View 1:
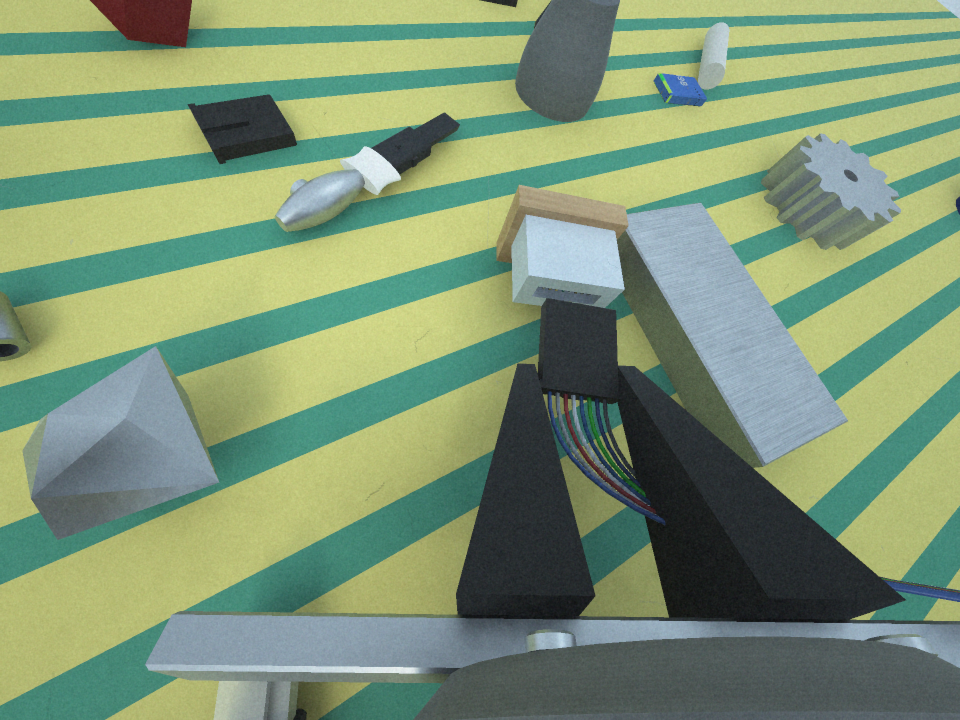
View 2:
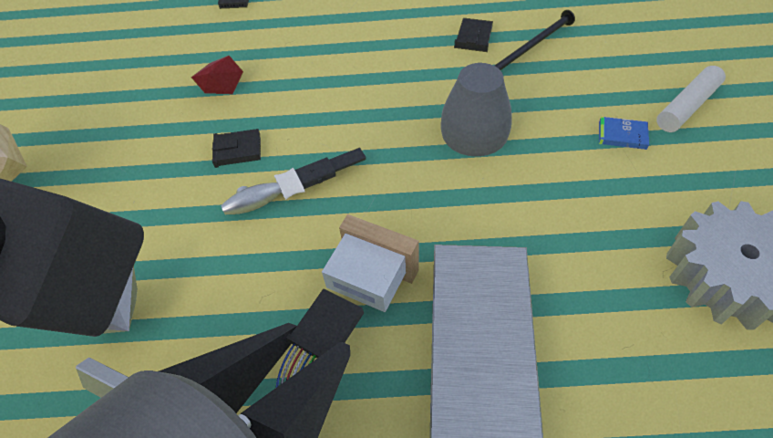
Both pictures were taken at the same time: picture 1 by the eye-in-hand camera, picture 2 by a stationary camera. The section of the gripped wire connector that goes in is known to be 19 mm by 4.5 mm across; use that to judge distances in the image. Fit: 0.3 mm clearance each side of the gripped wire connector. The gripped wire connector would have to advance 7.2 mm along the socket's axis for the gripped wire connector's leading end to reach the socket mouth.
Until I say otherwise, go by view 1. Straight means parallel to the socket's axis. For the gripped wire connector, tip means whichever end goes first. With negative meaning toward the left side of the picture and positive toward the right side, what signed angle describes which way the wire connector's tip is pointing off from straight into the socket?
+6°
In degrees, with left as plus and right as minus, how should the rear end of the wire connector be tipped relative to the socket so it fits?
-6°
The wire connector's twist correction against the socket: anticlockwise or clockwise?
The twist correction is clockwise.
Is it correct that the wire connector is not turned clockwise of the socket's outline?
Yes
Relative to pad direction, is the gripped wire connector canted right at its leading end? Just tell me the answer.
yes
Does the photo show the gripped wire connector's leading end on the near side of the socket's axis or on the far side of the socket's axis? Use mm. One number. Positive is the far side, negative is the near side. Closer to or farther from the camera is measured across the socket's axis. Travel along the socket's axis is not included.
-5.2
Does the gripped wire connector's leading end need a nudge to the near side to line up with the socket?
no
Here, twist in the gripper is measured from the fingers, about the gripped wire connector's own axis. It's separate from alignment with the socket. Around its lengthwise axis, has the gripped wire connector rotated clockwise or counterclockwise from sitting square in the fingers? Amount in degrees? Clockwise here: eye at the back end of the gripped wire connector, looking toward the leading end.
7 degrees clockwise
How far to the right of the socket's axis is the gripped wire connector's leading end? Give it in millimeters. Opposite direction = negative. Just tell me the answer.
+2.8
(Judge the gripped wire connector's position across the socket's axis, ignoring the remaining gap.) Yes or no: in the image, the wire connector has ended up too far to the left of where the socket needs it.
No
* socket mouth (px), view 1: (566, 296)
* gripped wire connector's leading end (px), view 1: (578, 307)
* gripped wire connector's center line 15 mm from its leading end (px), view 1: (577, 359)
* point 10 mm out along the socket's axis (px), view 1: (569, 326)
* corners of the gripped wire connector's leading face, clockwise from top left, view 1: (546, 297), (616, 309), (607, 317), (541, 305)
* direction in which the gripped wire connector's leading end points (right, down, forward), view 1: [0.11, -0.93, 0.36]
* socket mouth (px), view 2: (353, 292)
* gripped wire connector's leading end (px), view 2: (343, 300)
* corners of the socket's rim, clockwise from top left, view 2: (332, 280), (374, 298), (375, 303), (333, 286)
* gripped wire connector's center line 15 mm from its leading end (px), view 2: (322, 331)
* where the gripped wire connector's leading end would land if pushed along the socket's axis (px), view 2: (352, 285)
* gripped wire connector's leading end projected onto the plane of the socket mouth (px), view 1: (575, 284)
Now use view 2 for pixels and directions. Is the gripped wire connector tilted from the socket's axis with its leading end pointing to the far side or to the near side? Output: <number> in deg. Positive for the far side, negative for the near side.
-4
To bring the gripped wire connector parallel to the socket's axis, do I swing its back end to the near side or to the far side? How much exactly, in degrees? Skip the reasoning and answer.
4 degrees to the near side
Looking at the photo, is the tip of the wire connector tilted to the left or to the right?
To the right.
